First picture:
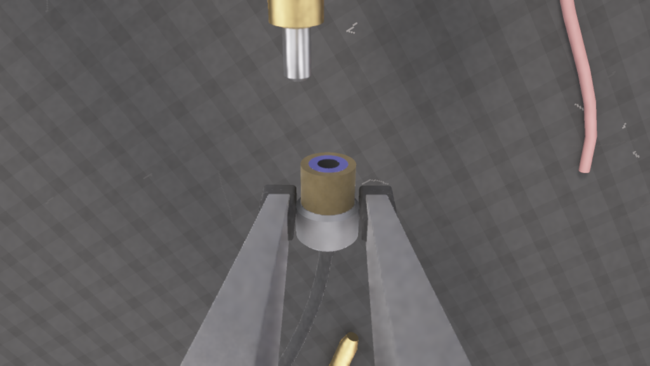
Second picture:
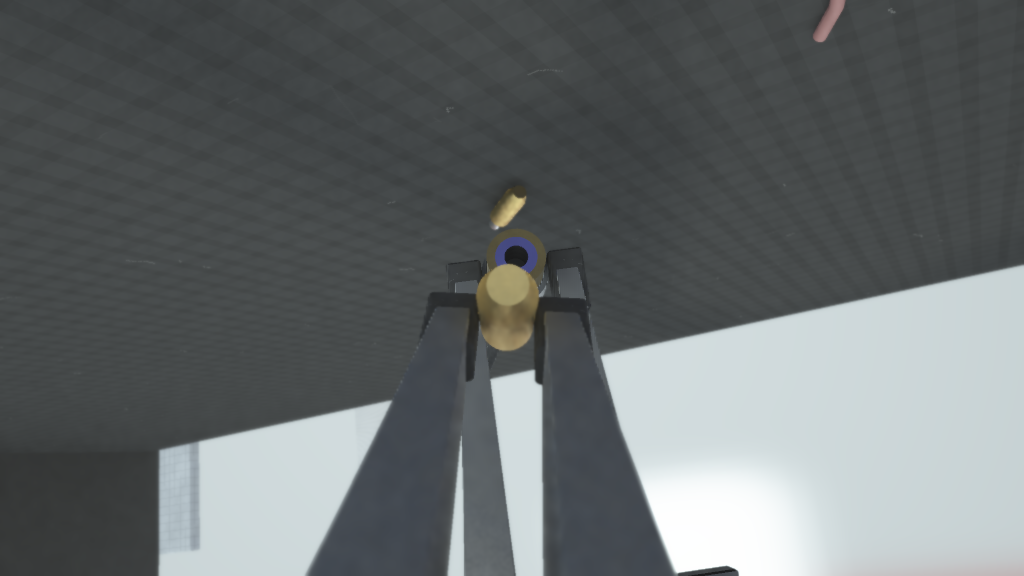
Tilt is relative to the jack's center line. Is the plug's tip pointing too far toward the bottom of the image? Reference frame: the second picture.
No
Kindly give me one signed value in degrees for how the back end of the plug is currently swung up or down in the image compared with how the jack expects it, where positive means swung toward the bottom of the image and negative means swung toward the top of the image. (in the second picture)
+1.5°
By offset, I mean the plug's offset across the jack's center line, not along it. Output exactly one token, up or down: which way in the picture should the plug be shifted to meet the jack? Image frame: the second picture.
up
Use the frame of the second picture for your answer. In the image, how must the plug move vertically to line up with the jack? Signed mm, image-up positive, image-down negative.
+27.7 mm
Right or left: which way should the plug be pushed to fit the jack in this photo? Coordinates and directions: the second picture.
It should be pushed to the right.
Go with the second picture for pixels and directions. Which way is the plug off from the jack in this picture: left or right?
left
